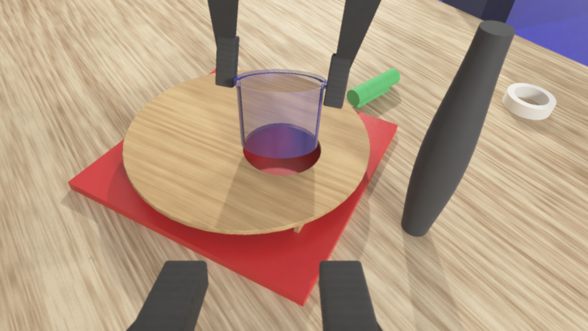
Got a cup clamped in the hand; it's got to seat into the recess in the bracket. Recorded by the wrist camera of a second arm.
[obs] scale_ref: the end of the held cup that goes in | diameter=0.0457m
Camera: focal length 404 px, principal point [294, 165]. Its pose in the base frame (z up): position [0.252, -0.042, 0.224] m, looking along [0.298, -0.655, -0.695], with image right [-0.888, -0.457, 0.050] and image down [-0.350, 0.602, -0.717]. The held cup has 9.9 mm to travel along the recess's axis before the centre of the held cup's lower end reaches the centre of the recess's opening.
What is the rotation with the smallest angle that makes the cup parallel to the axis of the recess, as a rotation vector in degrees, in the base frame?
[-15, -9, 0]

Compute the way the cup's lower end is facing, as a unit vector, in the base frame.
[-0.15, 0.27, -0.95]

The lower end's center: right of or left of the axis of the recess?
Left

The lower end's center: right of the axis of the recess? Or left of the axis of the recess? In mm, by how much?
Left, 2 mm

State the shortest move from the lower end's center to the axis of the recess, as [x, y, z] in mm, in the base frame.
[1.4, -6.6, 0.0]

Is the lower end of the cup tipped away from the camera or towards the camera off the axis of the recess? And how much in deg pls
Towards, 18 degrees

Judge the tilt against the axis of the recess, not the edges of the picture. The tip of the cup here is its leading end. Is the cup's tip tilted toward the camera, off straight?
Yes.

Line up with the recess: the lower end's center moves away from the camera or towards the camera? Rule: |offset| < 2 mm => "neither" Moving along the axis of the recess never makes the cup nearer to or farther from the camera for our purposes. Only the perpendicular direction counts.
Away

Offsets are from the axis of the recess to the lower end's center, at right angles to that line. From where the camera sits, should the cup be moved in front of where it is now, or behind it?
behind

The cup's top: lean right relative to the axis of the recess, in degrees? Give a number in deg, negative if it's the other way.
-1

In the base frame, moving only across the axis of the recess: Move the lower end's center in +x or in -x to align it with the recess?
+x

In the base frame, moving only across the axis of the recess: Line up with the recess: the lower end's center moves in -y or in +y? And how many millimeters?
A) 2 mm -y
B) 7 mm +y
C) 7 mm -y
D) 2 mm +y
C

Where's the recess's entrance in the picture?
[282, 147]

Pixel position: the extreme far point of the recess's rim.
[282, 123]

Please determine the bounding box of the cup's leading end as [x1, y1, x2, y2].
[241, 128, 317, 158]

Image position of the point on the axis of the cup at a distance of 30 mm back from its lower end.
[280, 93]

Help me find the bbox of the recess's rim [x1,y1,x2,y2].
[242, 123, 321, 175]

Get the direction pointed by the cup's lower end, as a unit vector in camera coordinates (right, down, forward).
[-0.03, 0.90, 0.44]
